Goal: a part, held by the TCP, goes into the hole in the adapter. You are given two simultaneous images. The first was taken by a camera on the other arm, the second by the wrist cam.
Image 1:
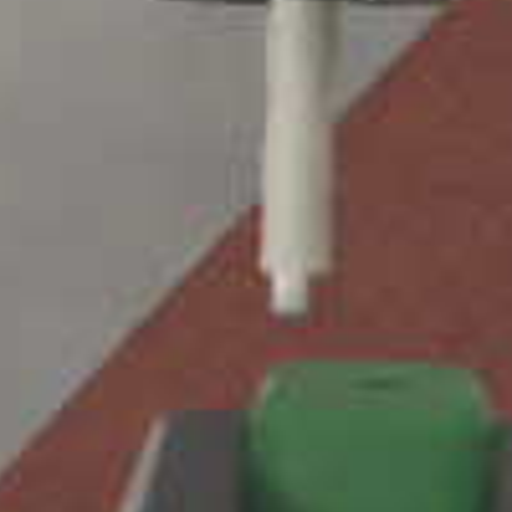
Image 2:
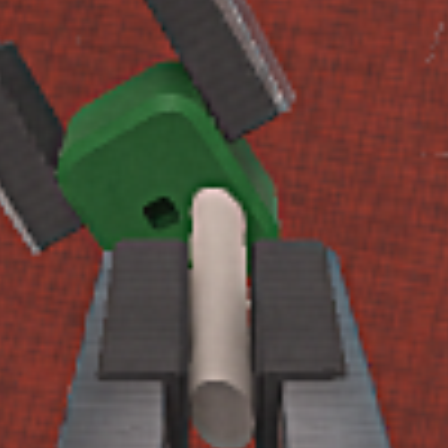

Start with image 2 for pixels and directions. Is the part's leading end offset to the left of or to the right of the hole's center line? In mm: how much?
right, 8 mm

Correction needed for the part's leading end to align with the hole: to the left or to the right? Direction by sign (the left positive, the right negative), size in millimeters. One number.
8

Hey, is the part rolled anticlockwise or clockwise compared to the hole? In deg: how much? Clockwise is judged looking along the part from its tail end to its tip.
Unclear from this view: probably between 30 deg clockwise and 11 deg anticlockwise. A closer look or another angle would help.

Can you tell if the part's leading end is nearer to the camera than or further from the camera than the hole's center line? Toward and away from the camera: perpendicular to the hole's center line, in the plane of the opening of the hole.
nearer

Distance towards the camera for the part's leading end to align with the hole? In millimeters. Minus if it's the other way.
-5

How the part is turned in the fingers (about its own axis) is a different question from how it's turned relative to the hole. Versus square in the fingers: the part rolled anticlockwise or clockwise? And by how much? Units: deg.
Unclear from this view: probably between 0 deg and 42 deg anticlockwise. I'd look again from closer, or from another side.
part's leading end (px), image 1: (295, 314)
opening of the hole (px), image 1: (383, 385)
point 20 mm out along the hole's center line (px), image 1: (390, 183)
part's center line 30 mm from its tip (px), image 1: (303, 9)
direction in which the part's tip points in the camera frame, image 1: [-0.04, 0.98, 0.17]
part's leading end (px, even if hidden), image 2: (218, 205)
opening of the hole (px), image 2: (161, 213)
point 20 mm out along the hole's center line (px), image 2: (156, 279)
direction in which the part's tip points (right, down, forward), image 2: [-0.09, -0.39, 0.92]
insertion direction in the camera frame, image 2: [-0.09, -0.40, 0.91]
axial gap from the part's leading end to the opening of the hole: 7 mm
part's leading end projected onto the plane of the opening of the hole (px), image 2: (218, 185)
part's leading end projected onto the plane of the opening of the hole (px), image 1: (293, 381)
